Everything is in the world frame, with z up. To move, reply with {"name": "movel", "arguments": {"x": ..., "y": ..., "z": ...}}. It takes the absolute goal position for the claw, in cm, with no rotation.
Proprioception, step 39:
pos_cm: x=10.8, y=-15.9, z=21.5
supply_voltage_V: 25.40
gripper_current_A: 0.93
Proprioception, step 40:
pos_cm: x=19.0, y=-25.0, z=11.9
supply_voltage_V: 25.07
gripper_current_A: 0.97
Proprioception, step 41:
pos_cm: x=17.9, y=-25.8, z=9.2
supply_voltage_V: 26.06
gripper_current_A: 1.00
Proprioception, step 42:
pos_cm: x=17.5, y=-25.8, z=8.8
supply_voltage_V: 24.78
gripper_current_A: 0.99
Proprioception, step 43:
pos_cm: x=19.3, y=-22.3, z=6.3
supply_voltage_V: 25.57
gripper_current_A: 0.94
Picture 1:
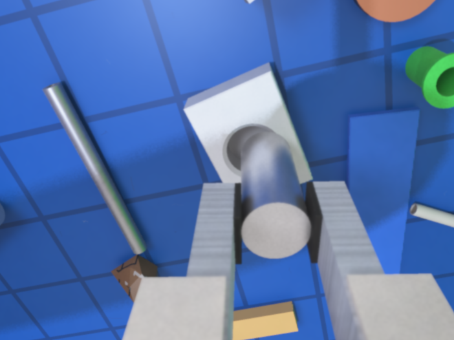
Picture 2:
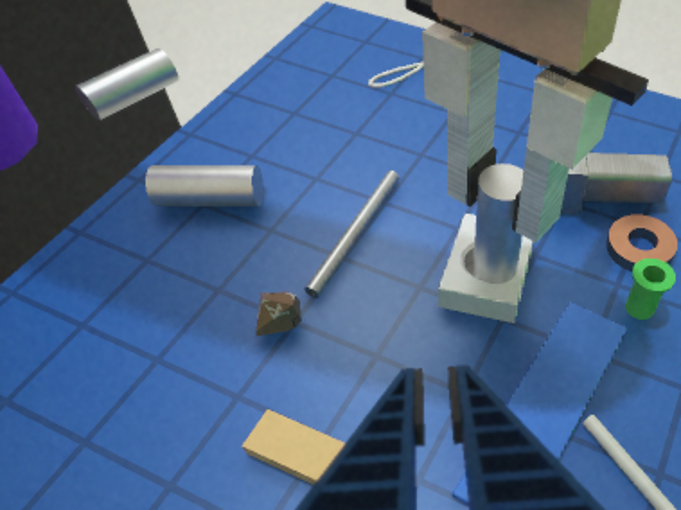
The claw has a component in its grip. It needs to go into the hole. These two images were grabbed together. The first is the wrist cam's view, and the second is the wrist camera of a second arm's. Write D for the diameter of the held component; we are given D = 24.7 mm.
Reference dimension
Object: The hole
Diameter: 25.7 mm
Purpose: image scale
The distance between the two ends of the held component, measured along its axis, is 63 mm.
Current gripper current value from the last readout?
0.94 A
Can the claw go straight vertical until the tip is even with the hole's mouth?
{"name": "movel", "arguments": {"x": 19.3, "y": -22.3, "z": 6.3}}
